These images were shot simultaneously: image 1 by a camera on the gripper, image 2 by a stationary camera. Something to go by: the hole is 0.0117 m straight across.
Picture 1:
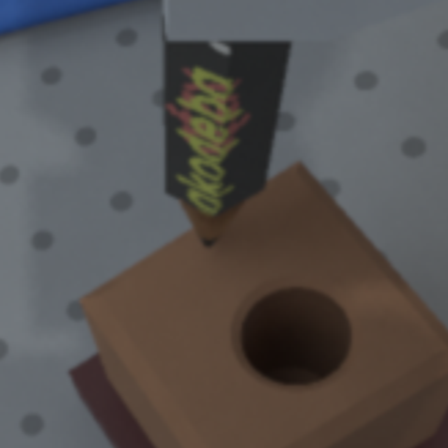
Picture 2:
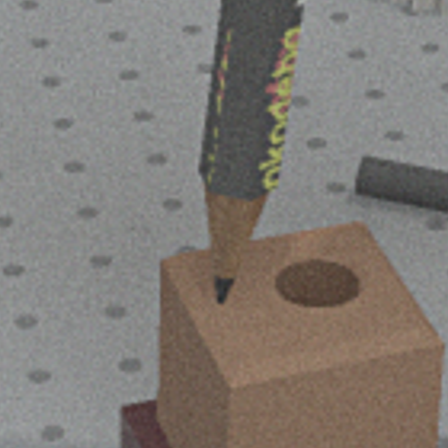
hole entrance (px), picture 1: (295, 332)
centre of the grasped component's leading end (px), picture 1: (208, 243)
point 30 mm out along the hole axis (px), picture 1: (307, 193)
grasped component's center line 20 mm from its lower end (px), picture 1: (214, 161)
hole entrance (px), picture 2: (317, 278)
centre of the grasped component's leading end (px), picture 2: (220, 302)
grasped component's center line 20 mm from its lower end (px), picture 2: (238, 173)
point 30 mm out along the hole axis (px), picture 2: (327, 90)
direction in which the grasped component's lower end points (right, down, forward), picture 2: [-0.16, 0.92, 0.36]
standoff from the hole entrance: 0.2 mm
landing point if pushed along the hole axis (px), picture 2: (220, 303)
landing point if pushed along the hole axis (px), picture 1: (208, 244)

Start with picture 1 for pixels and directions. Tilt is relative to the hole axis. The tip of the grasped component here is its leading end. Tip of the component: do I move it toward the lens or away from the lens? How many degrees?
Toward the lens, 4°

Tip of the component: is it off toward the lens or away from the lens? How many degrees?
Away from the lens, 4°

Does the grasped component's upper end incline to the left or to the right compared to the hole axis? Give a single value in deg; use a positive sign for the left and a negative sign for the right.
-4

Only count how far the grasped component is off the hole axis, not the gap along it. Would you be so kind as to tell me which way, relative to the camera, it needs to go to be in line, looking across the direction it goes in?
Toward the camera

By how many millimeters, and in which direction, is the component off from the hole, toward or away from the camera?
11.2 mm away from the camera
